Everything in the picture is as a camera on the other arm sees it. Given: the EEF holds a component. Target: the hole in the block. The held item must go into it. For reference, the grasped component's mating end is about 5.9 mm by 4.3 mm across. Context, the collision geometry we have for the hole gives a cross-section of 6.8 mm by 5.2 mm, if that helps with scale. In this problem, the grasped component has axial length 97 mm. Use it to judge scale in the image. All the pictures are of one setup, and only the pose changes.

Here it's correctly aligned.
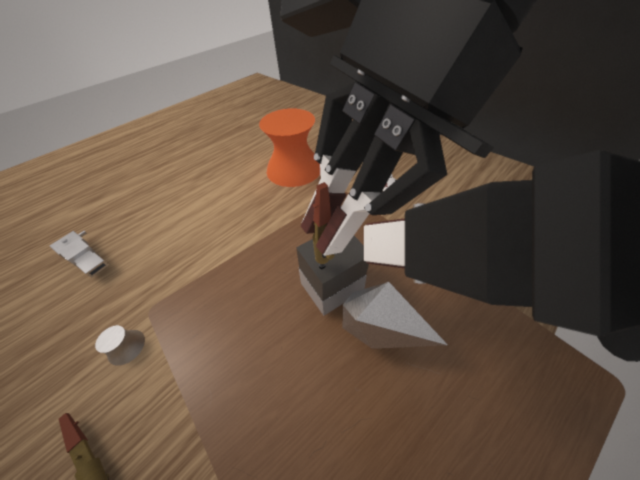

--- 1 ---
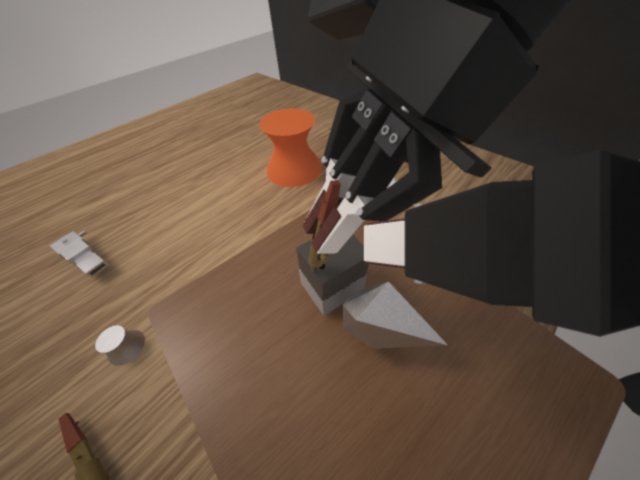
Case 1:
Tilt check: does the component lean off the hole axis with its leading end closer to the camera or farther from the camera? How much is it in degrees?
closer, 6 degrees
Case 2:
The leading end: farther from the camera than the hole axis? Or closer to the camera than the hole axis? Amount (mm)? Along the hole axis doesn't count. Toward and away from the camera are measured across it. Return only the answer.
closer, 4.2 mm
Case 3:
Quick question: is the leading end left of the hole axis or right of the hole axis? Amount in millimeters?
left, 8.0 mm
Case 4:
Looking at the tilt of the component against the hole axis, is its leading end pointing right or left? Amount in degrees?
left, 10 degrees
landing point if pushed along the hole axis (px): [313, 270]
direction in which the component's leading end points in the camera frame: [-0.16, 0.66, 0.74]

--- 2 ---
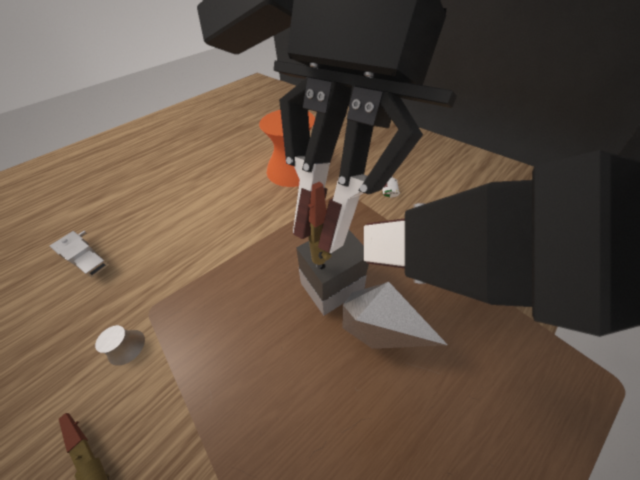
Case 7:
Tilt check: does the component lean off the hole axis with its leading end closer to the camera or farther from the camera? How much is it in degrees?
0 degrees
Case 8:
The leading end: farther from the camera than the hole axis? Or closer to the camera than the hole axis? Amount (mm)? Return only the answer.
closer, 2.0 mm
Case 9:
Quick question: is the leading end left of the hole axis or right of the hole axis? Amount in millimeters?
left, 2.9 mm
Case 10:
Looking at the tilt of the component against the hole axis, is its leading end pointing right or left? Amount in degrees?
0 degrees
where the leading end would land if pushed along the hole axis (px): [319, 268]
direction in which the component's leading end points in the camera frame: [0.01, 0.58, 0.82]

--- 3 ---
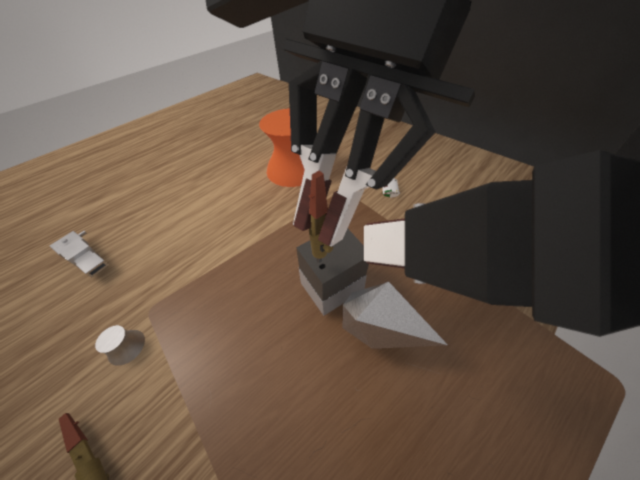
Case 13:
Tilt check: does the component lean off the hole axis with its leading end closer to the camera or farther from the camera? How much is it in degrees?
0 degrees
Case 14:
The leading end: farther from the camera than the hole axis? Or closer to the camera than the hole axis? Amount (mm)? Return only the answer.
closer, 0.3 mm
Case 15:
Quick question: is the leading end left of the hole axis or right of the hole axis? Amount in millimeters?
left, 2.3 mm
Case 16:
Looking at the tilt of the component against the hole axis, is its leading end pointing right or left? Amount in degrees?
0 degrees
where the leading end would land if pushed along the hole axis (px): [319, 266]
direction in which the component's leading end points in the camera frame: [0.01, 0.57, 0.82]

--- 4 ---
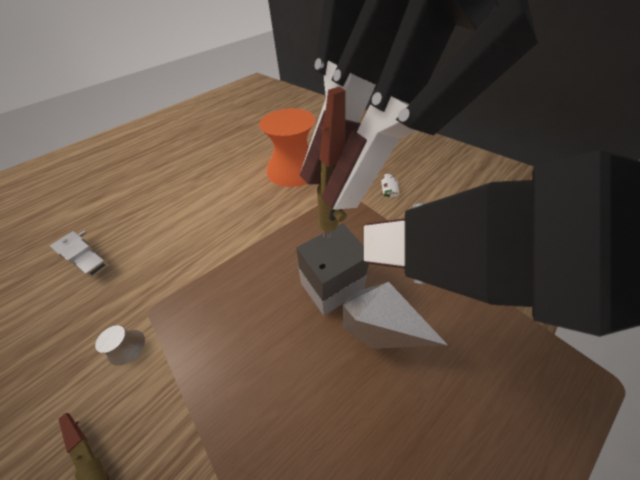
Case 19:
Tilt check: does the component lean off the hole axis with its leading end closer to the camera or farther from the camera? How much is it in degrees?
closer, 1 degree
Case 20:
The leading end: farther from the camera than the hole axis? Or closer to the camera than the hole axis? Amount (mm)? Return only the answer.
closer, 11.4 mm
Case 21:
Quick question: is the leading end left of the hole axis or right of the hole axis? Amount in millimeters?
right, 3.9 mm
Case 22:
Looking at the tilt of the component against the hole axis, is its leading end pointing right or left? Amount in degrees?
left, 1 degree
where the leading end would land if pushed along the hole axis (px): [326, 277]
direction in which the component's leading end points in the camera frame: [-0.02, 0.59, 0.81]

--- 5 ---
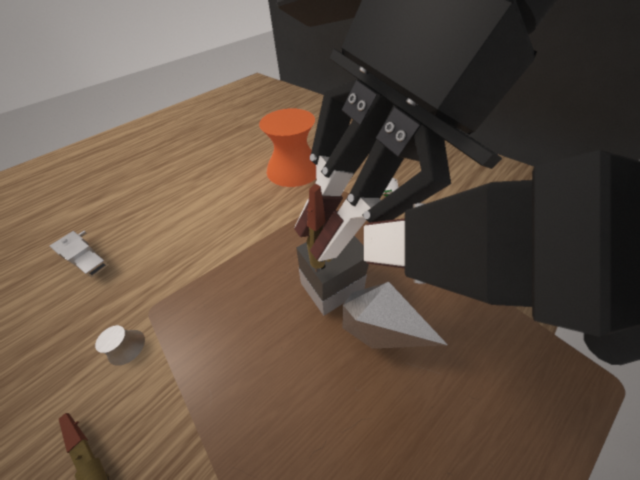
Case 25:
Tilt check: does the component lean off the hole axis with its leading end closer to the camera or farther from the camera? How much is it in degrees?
0 degrees
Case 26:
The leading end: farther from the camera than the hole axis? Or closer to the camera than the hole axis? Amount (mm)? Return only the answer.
closer, 7.4 mm
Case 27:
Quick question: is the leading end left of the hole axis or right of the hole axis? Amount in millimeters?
left, 4.2 mm
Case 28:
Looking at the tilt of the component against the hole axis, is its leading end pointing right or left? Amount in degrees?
0 degrees
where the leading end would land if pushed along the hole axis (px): [317, 273]
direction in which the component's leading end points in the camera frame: [0.01, 0.58, 0.82]

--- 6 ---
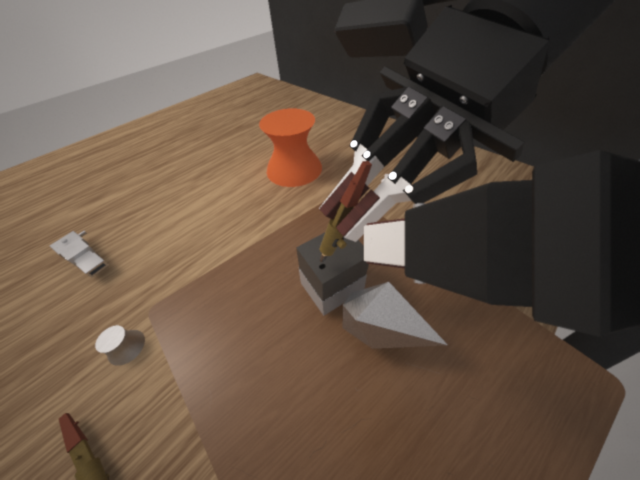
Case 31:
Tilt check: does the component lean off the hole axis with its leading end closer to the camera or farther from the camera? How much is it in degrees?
closer, 12 degrees
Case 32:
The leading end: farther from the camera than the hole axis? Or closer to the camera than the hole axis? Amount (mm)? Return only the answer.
closer, 0.2 mm
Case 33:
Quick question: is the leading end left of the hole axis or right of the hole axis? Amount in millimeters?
left, 0.3 mm
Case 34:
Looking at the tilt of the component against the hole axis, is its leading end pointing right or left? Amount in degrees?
left, 18 degrees
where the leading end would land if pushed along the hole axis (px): [322, 266]
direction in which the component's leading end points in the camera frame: [-0.30, 0.69, 0.66]

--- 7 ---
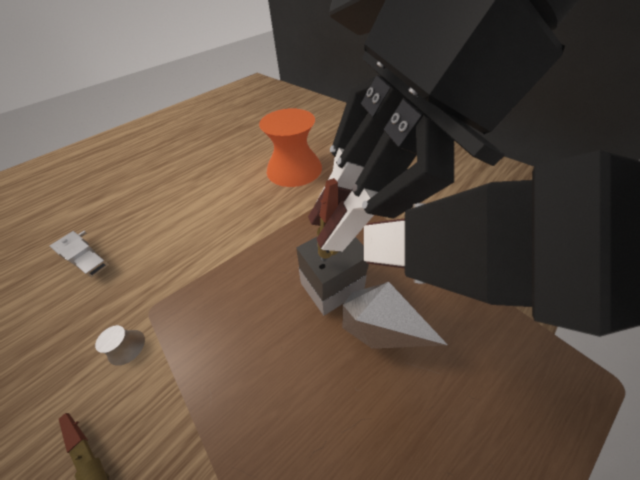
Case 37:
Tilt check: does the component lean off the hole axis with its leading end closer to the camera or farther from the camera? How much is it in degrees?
farther, 3 degrees
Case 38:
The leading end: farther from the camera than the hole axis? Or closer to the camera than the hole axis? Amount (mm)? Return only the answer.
farther, 3.6 mm
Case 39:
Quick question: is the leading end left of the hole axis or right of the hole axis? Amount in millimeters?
right, 2.1 mm
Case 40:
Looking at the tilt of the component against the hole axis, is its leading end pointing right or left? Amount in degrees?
left, 2 degrees
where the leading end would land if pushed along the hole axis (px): [324, 263]
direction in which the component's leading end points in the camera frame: [-0.03, 0.53, 0.85]
